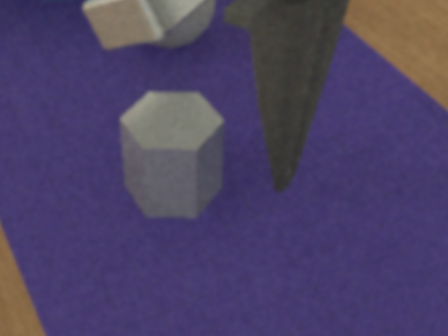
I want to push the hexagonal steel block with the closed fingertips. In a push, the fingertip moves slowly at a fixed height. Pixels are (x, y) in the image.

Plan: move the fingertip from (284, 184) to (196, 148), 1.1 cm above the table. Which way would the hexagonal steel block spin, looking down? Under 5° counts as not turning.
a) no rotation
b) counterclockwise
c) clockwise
b
